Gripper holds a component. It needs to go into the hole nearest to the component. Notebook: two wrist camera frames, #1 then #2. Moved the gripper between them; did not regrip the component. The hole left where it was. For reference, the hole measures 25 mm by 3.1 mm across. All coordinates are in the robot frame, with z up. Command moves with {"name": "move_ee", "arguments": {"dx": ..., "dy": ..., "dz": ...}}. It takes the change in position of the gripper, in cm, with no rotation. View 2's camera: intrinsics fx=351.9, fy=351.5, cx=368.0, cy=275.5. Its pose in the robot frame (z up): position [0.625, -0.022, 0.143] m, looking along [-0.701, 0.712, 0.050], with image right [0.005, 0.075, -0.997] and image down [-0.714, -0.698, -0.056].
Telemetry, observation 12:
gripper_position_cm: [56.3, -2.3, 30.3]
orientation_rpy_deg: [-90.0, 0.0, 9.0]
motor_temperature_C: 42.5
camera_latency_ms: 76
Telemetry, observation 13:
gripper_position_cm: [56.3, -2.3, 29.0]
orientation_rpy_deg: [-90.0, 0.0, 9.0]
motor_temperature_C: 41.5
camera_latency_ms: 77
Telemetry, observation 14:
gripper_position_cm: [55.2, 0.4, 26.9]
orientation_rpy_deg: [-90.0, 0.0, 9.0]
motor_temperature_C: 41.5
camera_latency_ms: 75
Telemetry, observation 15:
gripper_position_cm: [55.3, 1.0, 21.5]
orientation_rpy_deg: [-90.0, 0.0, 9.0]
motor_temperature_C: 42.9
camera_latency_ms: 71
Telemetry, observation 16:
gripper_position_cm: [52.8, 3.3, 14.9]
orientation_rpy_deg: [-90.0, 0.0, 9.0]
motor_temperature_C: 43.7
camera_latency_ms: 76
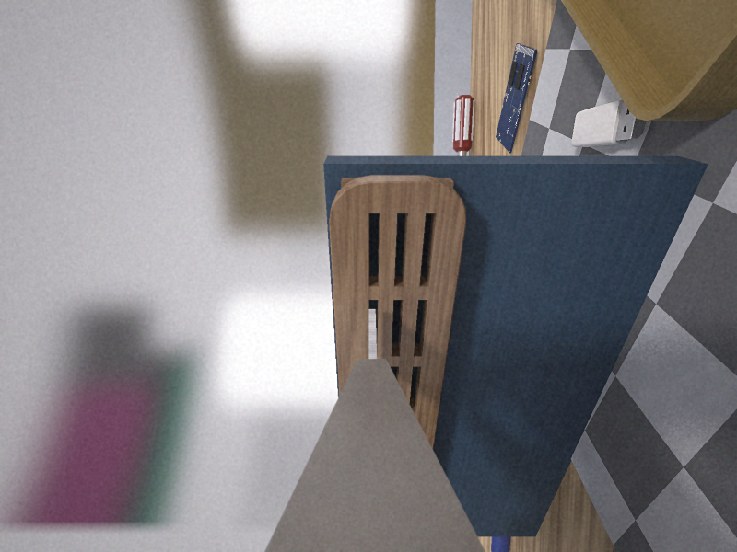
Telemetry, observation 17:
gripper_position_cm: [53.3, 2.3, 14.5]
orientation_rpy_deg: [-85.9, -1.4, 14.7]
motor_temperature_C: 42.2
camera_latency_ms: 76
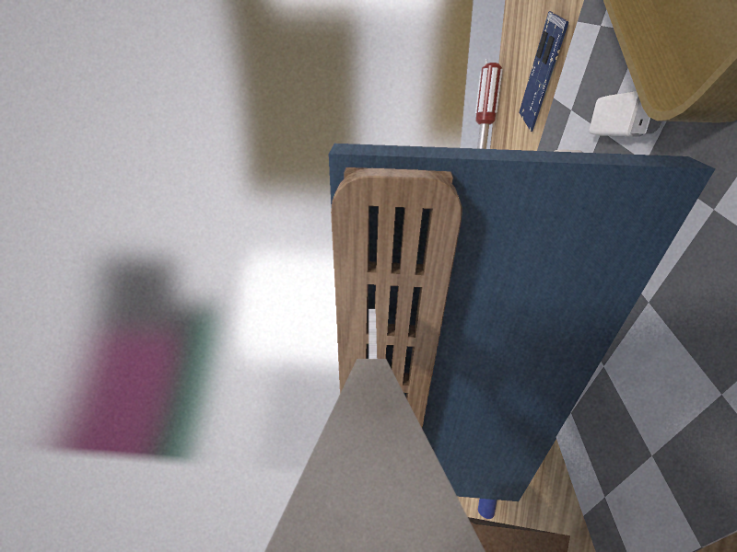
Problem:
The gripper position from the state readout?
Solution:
[53.3, 2.3, 14.5]
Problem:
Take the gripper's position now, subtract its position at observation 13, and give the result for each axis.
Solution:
[-3.0, 4.6, -14.5]
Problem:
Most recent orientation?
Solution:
[-85.9, -1.4, 14.7]
